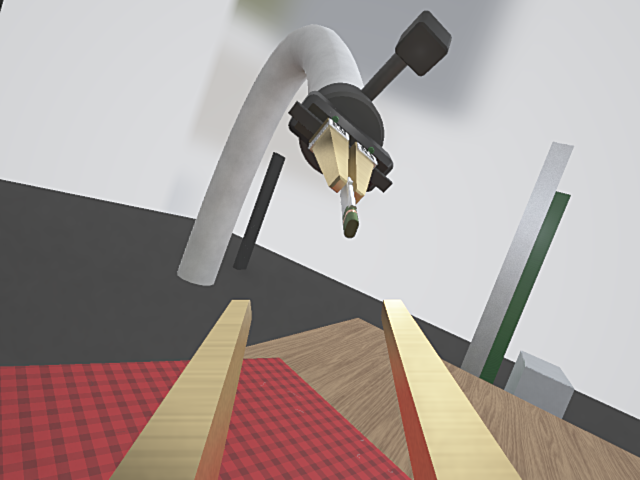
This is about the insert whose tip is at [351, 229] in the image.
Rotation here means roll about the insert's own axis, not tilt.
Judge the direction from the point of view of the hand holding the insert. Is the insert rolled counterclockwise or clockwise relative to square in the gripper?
clockwise
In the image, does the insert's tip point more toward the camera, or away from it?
toward
